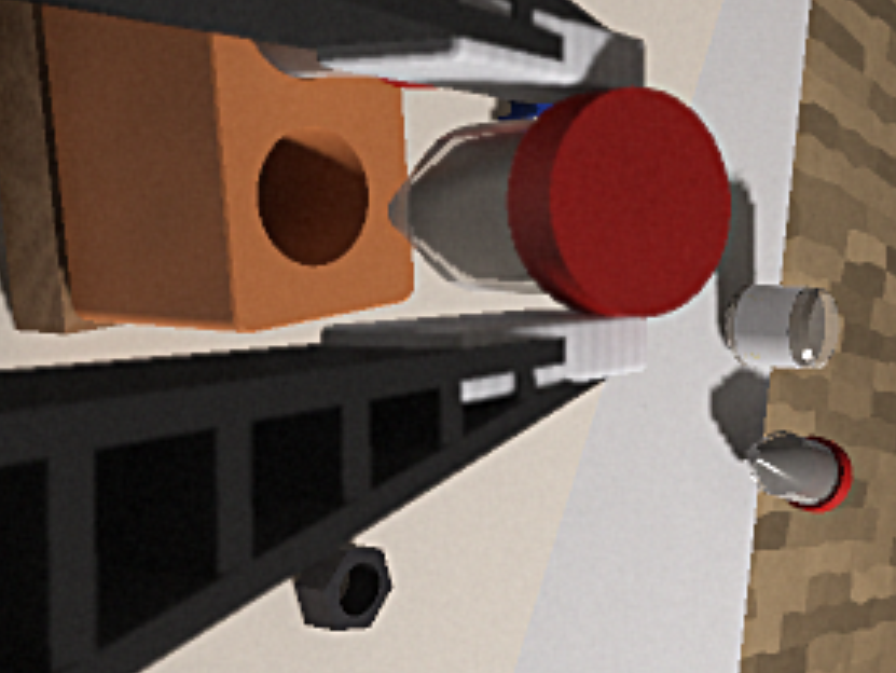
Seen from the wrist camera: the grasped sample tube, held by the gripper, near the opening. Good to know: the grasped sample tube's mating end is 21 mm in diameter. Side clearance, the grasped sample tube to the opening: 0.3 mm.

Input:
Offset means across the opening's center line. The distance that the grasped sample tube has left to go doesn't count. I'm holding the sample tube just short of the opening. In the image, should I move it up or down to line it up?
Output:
up
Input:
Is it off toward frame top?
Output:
No
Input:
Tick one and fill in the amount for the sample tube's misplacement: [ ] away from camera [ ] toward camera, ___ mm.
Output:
Toward camera, 15 mm
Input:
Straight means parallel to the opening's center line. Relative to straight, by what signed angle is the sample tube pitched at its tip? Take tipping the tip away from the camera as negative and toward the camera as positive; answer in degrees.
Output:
-16°
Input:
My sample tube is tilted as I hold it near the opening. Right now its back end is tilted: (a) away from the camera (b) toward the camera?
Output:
b
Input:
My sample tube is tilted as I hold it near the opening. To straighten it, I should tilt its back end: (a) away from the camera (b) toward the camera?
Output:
a
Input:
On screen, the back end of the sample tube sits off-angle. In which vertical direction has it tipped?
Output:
Up
